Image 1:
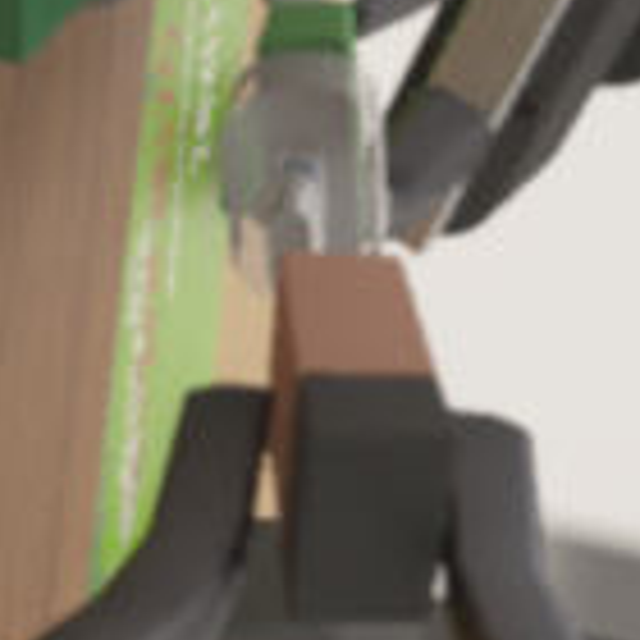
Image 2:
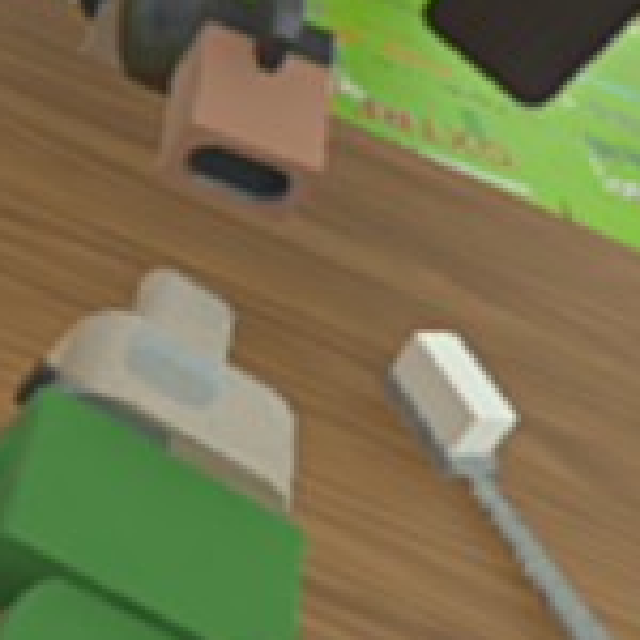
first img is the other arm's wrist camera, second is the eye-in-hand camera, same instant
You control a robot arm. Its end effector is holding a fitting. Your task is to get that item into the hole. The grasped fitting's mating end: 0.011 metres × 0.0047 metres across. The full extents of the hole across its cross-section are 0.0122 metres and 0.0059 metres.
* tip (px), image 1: [289, 259]
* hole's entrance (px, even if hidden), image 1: [332, 339]
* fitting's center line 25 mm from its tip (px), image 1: [307, 167]
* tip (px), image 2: [187, 298]
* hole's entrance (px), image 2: [237, 174]
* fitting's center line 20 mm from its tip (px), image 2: [160, 431]
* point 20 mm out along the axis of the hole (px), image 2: [218, 311]
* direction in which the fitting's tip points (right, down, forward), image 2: [0.21, -0.68, 0.70]
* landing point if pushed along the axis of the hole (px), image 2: [206, 174]
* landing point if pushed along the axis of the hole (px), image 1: [308, 370]
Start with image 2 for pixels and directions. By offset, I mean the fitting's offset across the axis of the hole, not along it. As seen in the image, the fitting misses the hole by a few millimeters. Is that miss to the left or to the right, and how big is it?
To the left, 3.6 mm
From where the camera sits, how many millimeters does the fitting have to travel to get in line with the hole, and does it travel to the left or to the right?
3.6 mm, to the right
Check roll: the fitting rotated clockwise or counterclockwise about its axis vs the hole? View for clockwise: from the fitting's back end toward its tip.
clockwise
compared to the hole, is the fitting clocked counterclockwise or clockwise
clockwise
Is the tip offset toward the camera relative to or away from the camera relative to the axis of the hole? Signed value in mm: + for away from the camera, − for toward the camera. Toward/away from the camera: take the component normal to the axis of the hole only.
0.6
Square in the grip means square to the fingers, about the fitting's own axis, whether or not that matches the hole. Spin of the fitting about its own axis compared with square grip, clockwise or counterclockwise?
clockwise
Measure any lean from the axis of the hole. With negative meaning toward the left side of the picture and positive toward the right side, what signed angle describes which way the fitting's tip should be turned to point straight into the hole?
-2°
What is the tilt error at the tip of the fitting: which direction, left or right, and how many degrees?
Right, 2°
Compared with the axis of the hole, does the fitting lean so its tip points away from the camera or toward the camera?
away
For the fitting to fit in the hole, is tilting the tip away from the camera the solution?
No
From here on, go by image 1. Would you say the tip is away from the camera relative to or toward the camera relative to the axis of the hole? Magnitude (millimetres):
away, 2.7 mm
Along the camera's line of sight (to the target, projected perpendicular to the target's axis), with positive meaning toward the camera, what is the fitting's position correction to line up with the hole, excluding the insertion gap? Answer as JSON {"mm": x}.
{"mm": 2.7}
